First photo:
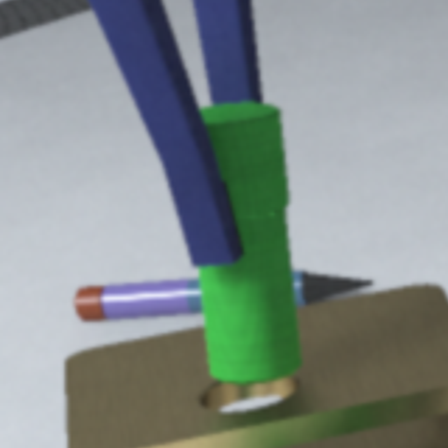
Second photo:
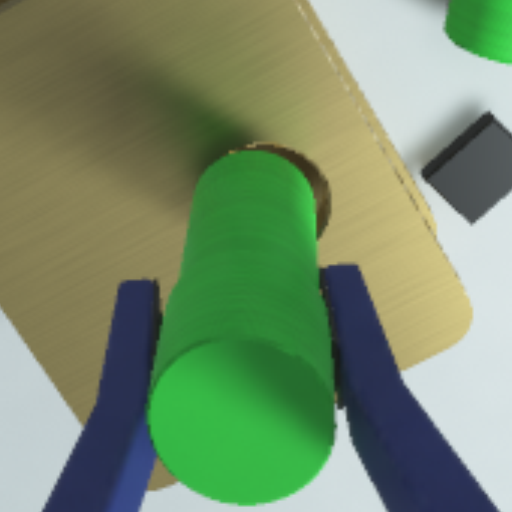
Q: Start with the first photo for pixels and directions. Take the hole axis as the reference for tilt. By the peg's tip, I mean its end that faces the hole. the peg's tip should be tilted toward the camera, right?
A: no
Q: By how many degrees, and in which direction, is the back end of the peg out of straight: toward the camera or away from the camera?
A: 3°, away from the camera
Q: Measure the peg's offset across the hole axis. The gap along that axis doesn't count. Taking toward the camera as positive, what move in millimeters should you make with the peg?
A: 1.2 mm
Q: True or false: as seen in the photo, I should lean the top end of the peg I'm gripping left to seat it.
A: True
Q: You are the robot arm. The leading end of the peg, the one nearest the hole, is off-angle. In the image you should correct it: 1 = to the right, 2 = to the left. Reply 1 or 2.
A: 1
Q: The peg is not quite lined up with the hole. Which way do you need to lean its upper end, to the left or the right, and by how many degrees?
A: To the left, 5°
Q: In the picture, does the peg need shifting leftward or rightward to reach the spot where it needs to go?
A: It needs shifting leftward.
